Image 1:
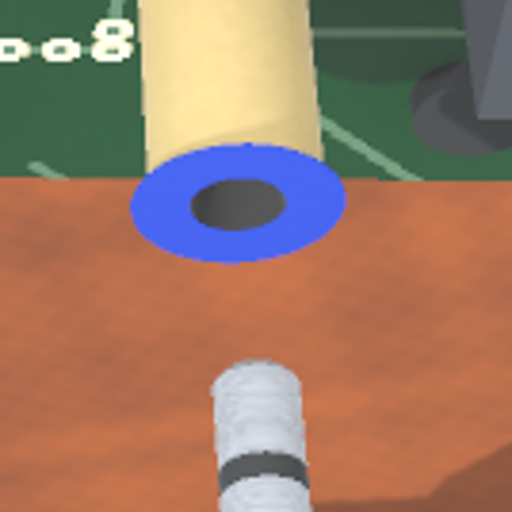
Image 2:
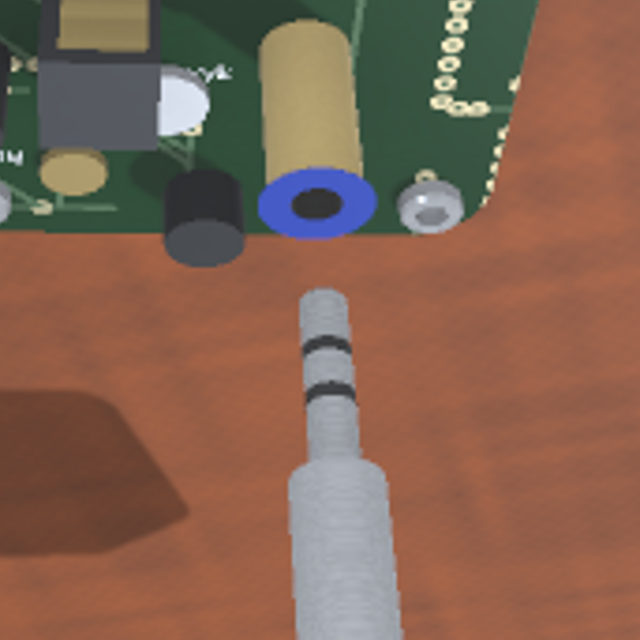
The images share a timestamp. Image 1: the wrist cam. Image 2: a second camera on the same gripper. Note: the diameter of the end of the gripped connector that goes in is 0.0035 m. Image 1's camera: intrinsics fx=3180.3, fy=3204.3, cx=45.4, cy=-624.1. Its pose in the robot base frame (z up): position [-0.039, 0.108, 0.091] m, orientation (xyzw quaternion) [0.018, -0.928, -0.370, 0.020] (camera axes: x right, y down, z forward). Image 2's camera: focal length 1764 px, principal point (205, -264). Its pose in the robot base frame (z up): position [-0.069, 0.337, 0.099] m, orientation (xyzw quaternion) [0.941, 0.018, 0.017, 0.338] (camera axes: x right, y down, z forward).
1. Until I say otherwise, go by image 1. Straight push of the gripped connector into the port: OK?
Yes. It's lined up and straight, so push it straight in.
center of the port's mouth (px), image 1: (238, 204)
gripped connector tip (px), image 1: (255, 374)
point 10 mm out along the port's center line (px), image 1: (254, 425)
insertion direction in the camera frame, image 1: [-0.02, -0.69, 0.72]
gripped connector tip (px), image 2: (322, 297)
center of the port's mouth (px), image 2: (317, 204)
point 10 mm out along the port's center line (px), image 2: (326, 321)
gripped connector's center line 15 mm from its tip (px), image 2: (338, 496)
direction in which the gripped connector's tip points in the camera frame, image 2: [-0.02, -0.63, 0.77]
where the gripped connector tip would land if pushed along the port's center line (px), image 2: (314, 205)
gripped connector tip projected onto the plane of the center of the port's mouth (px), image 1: (241, 201)
